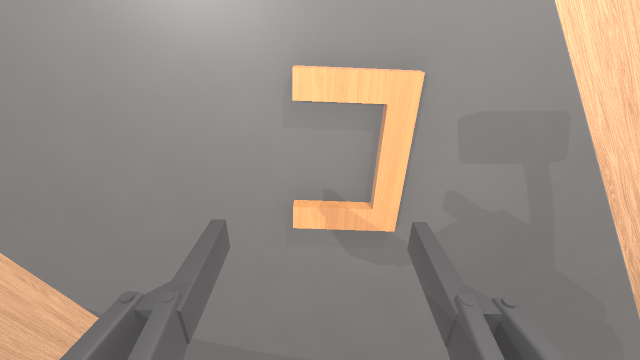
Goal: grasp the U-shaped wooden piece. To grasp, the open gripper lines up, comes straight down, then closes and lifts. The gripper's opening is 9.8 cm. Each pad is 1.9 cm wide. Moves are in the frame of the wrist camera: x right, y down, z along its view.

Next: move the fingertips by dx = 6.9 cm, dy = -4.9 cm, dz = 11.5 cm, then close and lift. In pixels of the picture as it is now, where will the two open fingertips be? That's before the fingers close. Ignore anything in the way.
(340, 158) and (445, 160)

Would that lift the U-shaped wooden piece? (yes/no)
yes
